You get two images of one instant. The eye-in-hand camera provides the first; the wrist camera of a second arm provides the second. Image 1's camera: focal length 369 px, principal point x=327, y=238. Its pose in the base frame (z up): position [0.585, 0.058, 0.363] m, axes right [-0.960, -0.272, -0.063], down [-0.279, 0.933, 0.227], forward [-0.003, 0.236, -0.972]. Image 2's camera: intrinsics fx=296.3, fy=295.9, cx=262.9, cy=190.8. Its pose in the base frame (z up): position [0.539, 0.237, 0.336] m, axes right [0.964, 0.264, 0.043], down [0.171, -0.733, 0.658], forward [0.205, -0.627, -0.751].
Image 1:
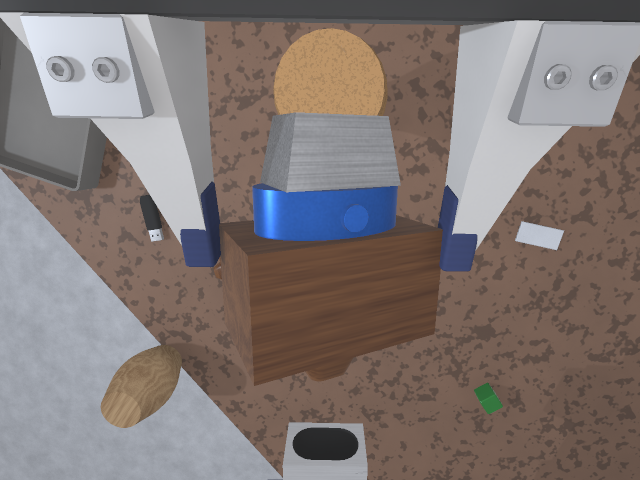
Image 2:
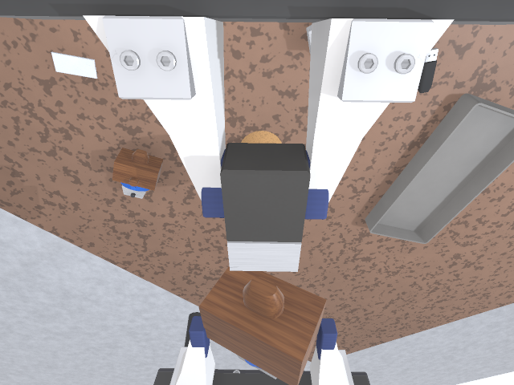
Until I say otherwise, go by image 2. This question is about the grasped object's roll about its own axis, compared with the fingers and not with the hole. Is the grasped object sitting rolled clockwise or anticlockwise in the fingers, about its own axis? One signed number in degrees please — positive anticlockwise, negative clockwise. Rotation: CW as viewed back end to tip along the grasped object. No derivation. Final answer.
+27

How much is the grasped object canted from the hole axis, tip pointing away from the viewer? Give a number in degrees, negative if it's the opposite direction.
0

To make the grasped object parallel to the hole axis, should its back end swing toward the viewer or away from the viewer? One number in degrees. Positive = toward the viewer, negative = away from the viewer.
0

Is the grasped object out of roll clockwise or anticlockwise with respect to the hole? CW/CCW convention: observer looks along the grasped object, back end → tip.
anticlockwise

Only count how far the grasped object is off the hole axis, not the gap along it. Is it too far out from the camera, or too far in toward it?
Too far out from the camera, 1.9 mm.

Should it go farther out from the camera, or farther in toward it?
Farther in toward the camera, 1.9 mm.

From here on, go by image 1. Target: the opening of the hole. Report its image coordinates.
x=325, y=443

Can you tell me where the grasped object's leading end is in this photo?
x=327, y=371

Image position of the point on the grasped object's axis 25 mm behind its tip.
x=327, y=295

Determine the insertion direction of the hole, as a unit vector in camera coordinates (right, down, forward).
[-0.02, 0.96, 0.27]

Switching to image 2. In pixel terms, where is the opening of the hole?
x=264, y=253

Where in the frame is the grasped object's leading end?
x=263, y=286

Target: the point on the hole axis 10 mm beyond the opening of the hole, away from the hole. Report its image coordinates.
x=263, y=268

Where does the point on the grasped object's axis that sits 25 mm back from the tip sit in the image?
x=263, y=314

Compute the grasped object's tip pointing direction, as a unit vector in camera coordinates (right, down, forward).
[0.00, -0.78, -0.63]

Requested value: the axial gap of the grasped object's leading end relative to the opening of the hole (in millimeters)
25.0 mm

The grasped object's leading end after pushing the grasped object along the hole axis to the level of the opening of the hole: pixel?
x=263, y=249

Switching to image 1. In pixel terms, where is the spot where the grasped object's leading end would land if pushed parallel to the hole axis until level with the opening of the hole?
x=325, y=438
